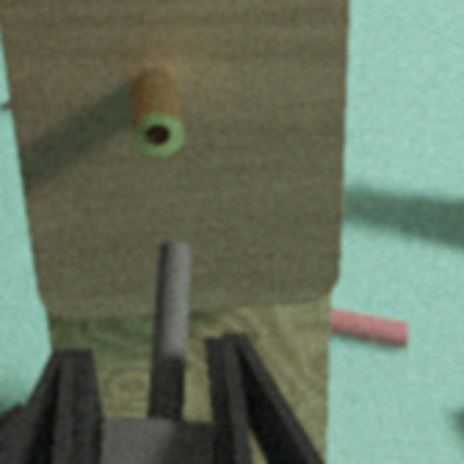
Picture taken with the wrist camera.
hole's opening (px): (157, 134)
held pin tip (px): (175, 247)
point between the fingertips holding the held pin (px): (152, 377)
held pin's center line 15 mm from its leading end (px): (168, 355)
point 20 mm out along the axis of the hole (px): (162, 206)
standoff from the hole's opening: 39.3 mm
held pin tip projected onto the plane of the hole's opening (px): (162, 93)
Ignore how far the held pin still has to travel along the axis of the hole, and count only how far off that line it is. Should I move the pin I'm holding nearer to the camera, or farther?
I should move it farther.
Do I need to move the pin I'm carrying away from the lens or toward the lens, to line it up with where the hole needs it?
I need to move it away from the lens.
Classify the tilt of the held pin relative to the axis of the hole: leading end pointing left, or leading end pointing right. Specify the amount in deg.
8 deg right
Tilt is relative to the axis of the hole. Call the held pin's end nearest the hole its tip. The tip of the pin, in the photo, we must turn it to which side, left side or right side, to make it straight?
left
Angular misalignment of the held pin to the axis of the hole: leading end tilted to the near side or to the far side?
near side
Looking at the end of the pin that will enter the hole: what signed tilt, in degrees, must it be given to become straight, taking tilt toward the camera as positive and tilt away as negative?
-20°
